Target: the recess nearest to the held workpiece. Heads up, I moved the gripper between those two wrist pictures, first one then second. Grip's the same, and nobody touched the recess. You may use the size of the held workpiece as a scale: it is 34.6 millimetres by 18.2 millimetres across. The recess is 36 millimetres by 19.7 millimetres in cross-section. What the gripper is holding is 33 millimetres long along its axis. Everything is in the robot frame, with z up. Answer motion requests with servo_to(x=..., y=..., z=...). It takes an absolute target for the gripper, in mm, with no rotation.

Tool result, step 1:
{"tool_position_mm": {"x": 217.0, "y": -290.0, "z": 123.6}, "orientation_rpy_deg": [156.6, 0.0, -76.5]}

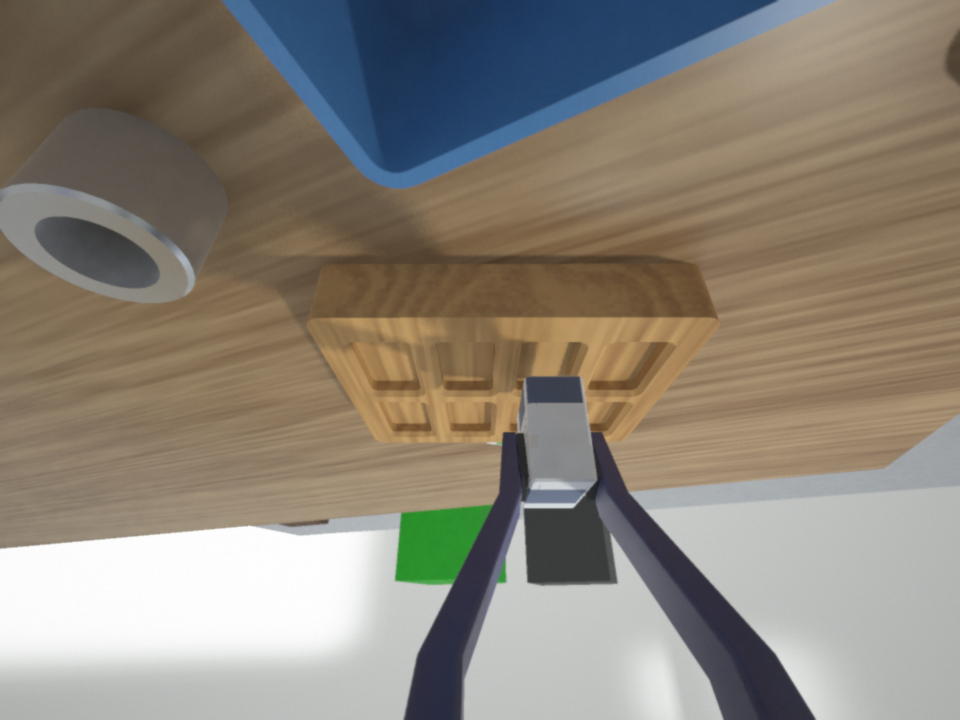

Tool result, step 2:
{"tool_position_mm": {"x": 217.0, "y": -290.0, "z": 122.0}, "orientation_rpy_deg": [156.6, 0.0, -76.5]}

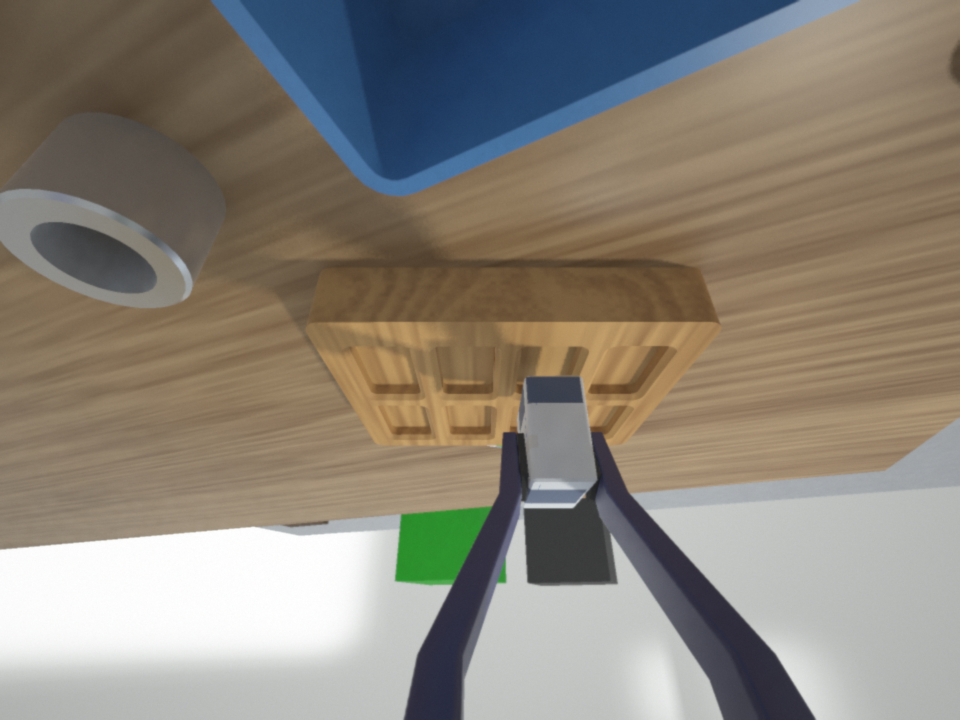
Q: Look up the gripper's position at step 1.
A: {"x": 217.0, "y": -290.0, "z": 123.6}
